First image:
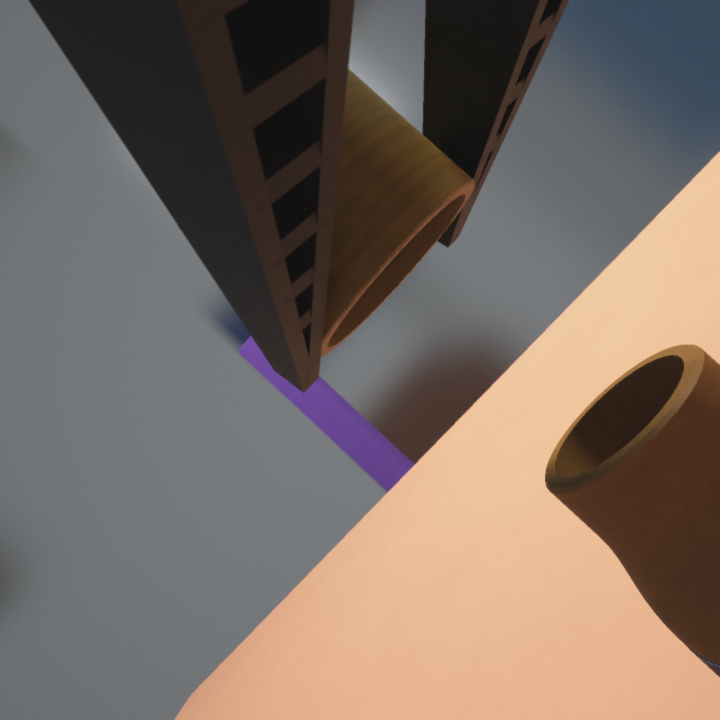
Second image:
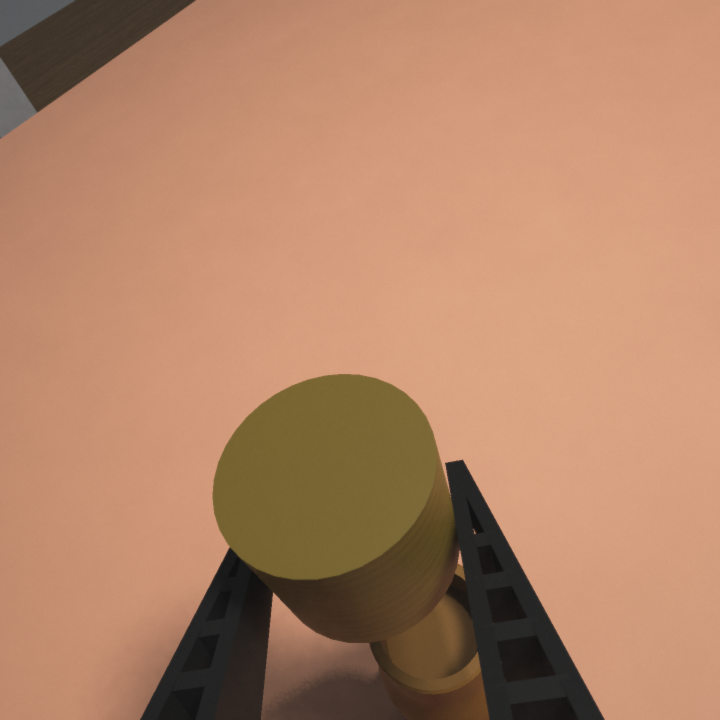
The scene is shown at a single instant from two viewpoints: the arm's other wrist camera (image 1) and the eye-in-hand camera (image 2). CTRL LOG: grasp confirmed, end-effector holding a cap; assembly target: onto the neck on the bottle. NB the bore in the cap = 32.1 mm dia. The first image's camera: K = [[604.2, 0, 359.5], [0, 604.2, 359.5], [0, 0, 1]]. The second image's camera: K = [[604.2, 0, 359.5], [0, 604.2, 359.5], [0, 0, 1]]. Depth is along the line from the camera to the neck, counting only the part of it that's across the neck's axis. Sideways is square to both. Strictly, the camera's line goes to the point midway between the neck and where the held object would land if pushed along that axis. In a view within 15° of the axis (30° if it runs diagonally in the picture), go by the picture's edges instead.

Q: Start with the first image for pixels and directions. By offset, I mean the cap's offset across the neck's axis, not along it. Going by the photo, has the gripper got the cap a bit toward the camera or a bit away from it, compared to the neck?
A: A bit toward the camera, 1.2 mm.
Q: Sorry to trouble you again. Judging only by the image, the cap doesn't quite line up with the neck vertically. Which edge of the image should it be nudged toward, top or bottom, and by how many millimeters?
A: Top, 6.6 mm
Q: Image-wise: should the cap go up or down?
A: Up
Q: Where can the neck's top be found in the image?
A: x=615, y=415
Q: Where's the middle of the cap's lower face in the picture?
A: x=396, y=273
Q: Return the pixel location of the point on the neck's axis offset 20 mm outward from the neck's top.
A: x=519, y=329
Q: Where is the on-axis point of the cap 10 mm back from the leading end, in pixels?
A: x=350, y=232
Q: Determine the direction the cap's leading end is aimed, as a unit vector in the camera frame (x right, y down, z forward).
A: [0.73, 0.68, -0.05]
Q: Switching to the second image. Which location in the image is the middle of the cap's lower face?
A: x=365, y=543
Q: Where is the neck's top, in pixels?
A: x=430, y=620
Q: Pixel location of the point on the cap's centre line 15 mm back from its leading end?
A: x=345, y=508
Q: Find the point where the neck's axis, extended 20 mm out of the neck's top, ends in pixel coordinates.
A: x=415, y=590
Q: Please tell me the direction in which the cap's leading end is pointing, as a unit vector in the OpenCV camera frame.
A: [0.24, 0.64, 0.73]
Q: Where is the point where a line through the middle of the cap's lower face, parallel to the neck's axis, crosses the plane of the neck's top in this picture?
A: x=403, y=612
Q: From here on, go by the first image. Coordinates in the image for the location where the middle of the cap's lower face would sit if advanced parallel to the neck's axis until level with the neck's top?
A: x=586, y=446
